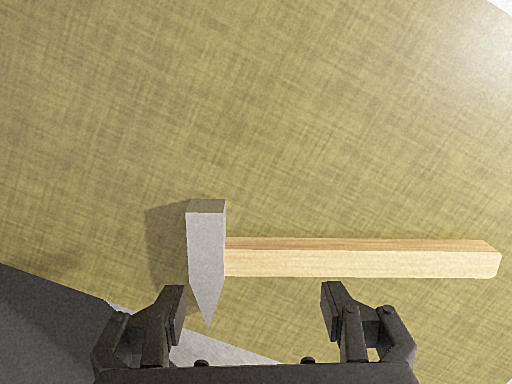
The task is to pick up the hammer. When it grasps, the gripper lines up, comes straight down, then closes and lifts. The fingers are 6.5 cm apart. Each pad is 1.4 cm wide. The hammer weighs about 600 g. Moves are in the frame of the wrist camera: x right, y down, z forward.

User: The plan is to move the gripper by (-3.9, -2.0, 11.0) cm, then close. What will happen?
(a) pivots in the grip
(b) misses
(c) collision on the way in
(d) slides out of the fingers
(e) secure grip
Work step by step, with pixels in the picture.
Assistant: Open fingertips: (166, 229) and (246, 227)
Their height above the table: 1.2 cm
Way in: clear.
The fingers overlap it by 1.6 cm from their tips.
Width at the pads: 2.7 cm
Once gripped, the pads press on it head-on.
Weight: about 600 g
Center of mass: (226, 254), 2.8 cm horizontally from the middle of where it's gripped
The pads can hold that.
Answer: e
